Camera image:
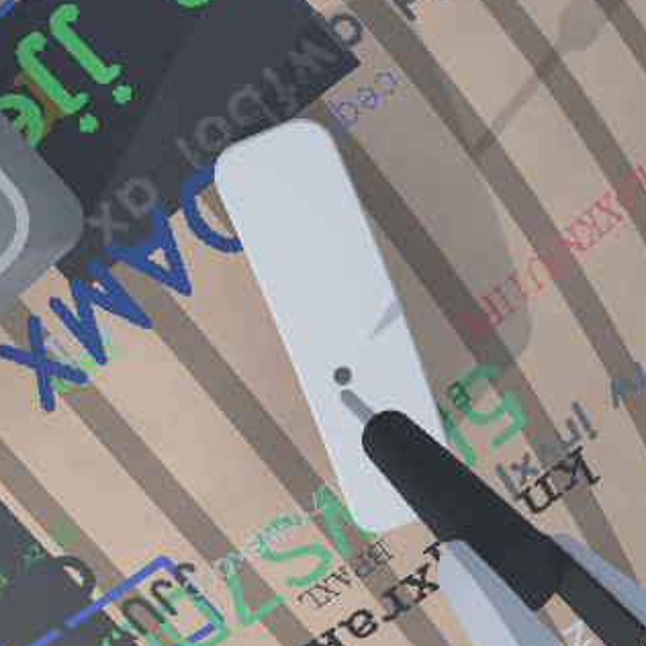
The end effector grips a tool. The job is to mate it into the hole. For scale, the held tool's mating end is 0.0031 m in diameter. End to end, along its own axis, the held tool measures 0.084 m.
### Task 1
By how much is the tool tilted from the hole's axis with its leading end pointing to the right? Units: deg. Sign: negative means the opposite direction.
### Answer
-7
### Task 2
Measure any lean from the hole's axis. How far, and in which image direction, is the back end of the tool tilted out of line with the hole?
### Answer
7° to the right
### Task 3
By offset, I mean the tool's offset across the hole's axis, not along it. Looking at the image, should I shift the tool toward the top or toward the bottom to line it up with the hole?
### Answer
Shift it toward the top of the image.
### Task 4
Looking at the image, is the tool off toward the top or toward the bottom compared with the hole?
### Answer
It's off toward the bottom of the image.
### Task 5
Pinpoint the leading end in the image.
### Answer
(341, 391)
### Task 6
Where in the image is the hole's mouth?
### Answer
(343, 375)
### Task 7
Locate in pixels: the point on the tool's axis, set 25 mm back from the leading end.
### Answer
(377, 426)
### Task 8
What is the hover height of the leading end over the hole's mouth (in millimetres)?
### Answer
8.1
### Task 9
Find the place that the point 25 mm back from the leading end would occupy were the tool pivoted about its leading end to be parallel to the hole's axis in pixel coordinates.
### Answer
(362, 425)
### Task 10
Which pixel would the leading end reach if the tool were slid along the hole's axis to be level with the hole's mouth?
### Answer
(335, 382)
